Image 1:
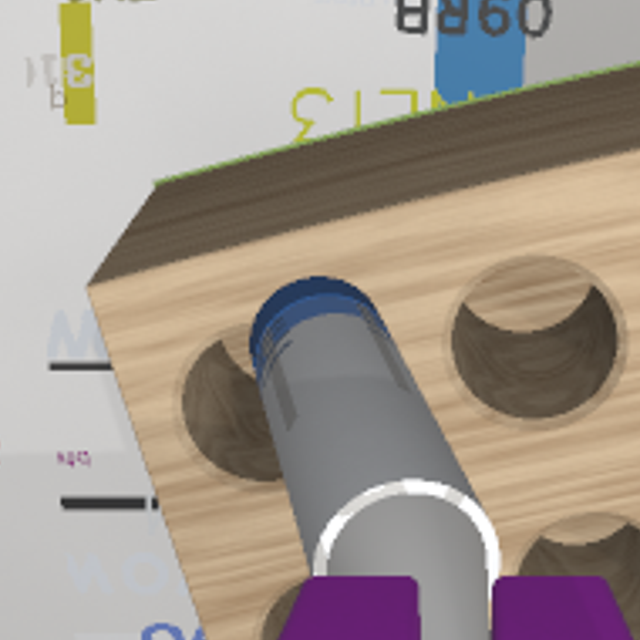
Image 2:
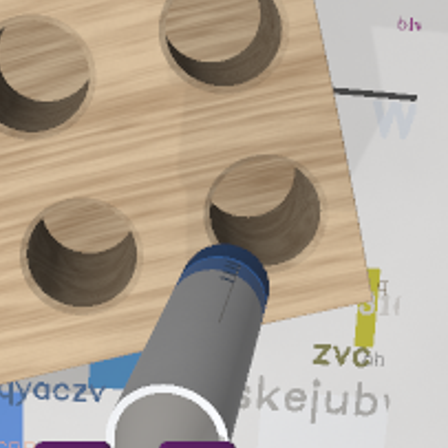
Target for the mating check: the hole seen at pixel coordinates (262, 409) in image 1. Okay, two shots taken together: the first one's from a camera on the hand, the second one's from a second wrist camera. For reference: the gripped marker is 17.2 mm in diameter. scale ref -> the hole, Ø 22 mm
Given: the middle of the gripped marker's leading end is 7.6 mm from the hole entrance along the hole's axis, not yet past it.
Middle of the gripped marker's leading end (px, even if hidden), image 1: [316, 339]
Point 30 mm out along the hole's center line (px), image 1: [236, 496]
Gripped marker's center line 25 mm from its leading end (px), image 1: [341, 403]
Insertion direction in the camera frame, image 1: [0.01, -0.50, 0.87]
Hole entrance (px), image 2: [266, 214]
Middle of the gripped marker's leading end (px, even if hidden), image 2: [225, 284]
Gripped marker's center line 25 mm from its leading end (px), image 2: [209, 329]
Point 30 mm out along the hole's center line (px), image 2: [284, 258]
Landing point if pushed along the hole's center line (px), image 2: [223, 273]
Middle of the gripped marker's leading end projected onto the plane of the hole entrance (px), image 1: [320, 321]
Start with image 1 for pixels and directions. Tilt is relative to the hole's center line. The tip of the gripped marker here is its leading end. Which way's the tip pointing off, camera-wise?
Away from the camera.
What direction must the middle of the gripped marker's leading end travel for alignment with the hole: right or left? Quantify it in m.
0.0044 m left
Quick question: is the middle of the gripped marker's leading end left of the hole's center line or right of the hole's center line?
Right
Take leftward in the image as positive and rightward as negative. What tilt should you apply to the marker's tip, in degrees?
-10°
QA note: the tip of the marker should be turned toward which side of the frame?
Right
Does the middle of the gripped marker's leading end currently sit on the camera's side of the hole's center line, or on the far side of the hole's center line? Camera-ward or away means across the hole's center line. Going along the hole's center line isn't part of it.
Camera's side
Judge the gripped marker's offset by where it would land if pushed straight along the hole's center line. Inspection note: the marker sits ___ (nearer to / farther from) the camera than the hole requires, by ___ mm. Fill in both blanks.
Nearer to, 14.0 mm
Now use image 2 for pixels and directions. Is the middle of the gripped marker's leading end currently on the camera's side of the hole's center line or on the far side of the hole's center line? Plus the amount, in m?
0.0089 m to the far side
